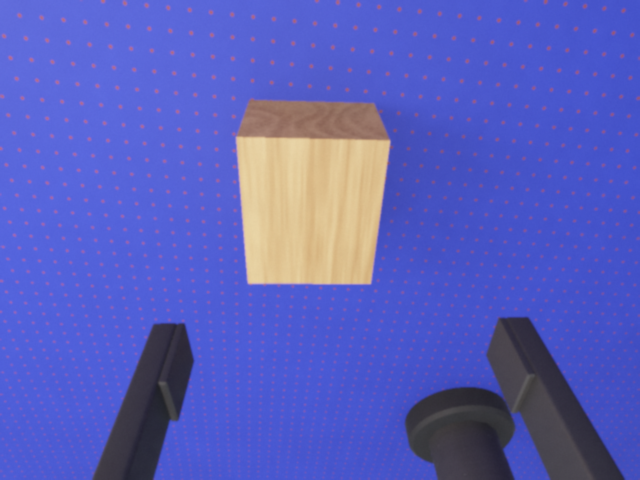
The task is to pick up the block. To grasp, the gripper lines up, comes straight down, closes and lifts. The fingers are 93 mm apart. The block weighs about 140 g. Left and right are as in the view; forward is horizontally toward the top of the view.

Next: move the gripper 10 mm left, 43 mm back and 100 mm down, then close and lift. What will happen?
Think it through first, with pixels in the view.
Open fingertips: (225, 257) and (392, 255)
Their height above the table: 26 mm
Way in: clear.
The fingers overlap it by 24 mm from their tips.
Width at the pads: 62 mm
Once gripped, the pads press on it head-on.
Weight: about 140 g
Center of mass: (310, 193), 37 mm horizontally from the middle of where it's gripped
The pads can hold that.
Answer: It's held firmly, and lifts cleanly.

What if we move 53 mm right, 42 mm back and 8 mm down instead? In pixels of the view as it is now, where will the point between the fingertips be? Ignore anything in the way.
(475, 395)

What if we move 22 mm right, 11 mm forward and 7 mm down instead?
(413, 297)

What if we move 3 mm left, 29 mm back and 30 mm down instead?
(327, 332)
